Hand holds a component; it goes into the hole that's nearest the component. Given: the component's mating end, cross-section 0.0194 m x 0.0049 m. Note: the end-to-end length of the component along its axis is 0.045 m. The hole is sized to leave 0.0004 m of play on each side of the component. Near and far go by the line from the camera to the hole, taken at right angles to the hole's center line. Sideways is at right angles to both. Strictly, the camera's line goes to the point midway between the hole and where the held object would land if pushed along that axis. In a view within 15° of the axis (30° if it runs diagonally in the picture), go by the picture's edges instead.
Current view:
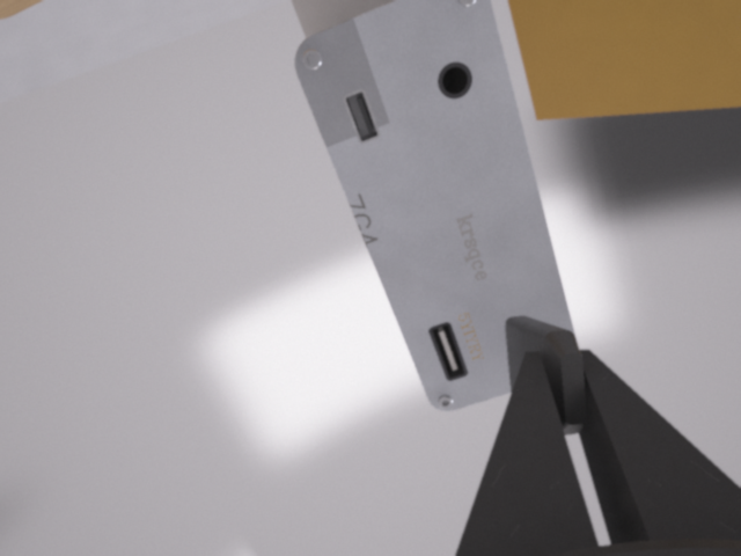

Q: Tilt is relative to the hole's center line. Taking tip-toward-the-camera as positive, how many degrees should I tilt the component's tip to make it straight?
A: 18 degrees
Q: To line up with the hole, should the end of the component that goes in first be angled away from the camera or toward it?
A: toward
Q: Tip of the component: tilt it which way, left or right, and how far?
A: 10° to the right
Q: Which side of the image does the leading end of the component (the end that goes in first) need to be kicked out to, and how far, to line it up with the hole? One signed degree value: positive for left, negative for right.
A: -10°
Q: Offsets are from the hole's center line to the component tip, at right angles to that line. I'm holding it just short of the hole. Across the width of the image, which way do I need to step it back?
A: To the left.
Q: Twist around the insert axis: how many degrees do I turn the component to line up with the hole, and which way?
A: 16°, counterclockwise
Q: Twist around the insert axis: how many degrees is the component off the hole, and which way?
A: 16°, clockwise
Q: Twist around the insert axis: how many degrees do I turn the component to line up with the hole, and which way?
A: 16°, counterclockwise
